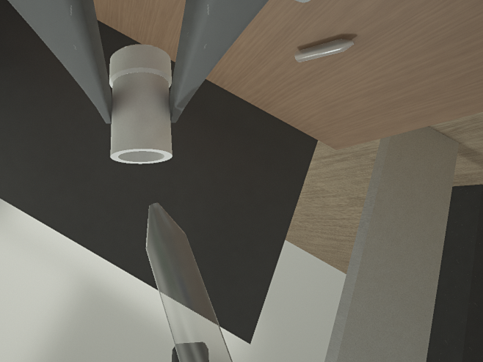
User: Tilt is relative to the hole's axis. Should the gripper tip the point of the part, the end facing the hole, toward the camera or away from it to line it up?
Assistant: Toward the camera
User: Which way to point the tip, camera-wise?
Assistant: Toward the camera.
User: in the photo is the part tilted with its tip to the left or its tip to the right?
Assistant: left
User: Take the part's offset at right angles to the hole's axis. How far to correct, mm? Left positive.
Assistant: 4.7 mm
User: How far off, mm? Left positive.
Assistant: -4.7 mm
